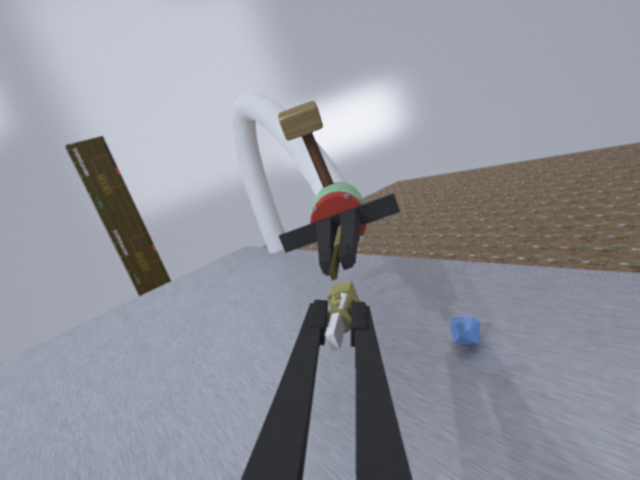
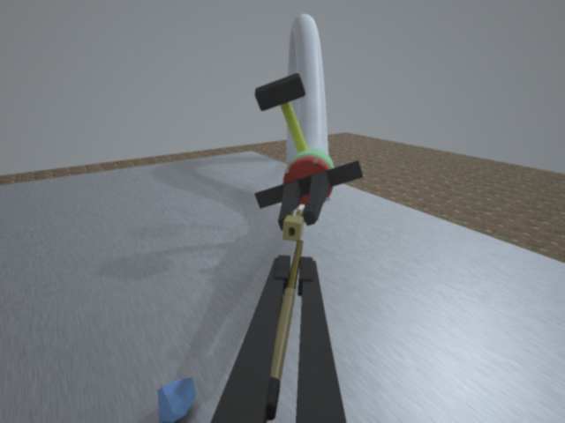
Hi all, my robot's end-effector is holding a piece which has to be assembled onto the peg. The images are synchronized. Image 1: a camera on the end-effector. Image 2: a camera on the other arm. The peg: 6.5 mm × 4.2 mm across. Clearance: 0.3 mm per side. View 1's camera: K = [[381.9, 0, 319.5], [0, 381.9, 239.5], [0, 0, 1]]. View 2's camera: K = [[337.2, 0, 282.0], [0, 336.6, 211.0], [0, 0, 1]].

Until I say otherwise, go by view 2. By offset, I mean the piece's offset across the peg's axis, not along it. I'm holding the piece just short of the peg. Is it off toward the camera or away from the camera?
It's off away from the camera.

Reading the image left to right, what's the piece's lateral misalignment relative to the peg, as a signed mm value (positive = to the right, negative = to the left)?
-7.4 mm

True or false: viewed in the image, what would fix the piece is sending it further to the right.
True

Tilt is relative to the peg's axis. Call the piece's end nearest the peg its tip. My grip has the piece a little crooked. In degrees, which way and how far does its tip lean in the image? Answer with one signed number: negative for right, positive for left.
5°

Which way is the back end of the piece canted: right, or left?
It's canted right.

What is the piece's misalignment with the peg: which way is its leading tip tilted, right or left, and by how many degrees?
Left, 5 degrees
